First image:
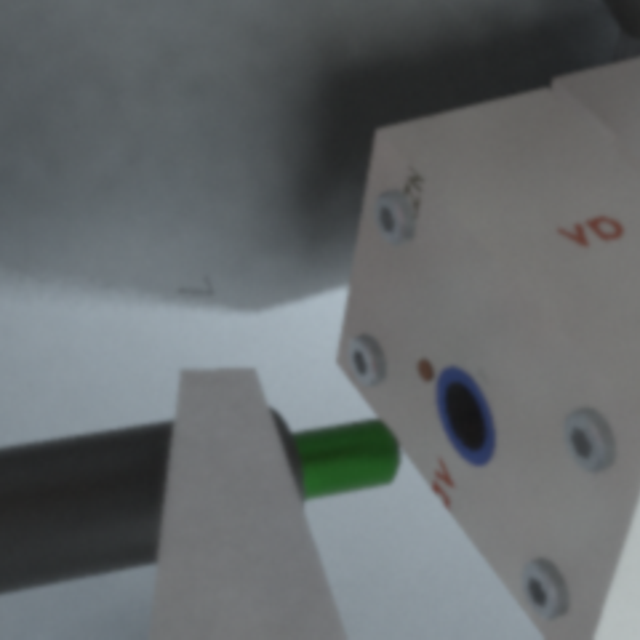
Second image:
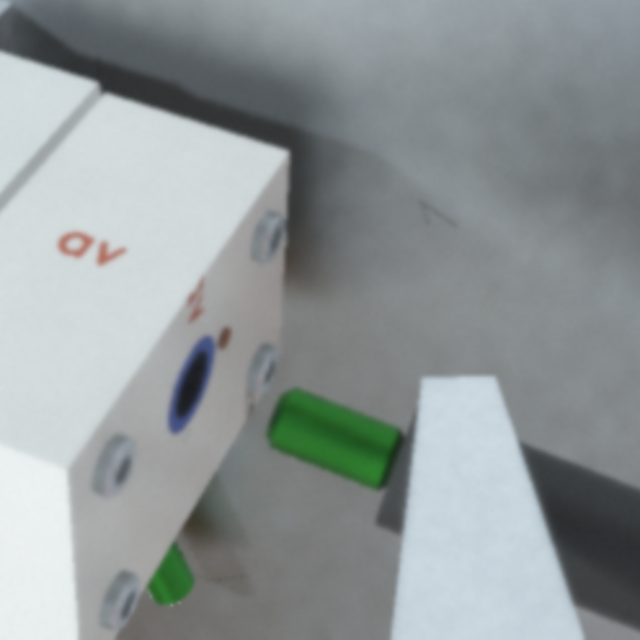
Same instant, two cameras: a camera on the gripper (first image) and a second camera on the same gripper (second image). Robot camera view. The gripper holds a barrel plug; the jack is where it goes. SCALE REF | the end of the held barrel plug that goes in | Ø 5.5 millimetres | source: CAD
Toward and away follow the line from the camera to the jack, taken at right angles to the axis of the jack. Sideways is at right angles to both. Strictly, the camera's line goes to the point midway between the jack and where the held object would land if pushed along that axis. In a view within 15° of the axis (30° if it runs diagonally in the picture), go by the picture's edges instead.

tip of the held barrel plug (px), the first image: [388, 450]
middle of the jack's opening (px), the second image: [191, 384]
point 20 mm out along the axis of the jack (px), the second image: [411, 463]
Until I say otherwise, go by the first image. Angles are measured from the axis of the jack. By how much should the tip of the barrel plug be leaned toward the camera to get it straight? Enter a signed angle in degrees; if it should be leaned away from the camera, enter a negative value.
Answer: 3.8°
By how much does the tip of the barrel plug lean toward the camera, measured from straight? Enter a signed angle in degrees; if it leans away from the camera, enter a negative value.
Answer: -3.8°
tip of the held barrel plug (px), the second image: [274, 414]
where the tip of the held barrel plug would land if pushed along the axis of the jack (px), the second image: [189, 383]
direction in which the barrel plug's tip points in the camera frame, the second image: [-0.93, -0.34, 0.12]
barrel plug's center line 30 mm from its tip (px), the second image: [616, 550]
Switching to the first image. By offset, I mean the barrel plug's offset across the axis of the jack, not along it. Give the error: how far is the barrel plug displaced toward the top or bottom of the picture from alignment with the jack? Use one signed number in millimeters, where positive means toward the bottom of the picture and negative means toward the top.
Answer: +0.7 mm
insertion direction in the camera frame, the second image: [-0.93, -0.27, 0.24]
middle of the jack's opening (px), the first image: [465, 416]
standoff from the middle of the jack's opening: 7.9 mm
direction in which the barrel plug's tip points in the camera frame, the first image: [0.90, -0.04, 0.43]
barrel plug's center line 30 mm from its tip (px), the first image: [52, 510]
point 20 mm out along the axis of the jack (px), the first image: [259, 484]
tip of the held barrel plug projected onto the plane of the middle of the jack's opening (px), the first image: [467, 423]
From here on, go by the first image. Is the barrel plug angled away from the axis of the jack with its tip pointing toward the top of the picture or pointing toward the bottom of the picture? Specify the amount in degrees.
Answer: down, 6.9°
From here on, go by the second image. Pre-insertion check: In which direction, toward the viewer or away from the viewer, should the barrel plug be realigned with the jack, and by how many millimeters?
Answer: Away from the viewer, 0.7 mm
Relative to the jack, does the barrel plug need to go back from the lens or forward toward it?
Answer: Back from the lens, 0.7 mm.
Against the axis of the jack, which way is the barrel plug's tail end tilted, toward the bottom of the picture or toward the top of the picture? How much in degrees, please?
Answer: down, 1.8°
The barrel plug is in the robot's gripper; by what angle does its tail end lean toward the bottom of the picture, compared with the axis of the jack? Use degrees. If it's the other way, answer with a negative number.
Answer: 1.8
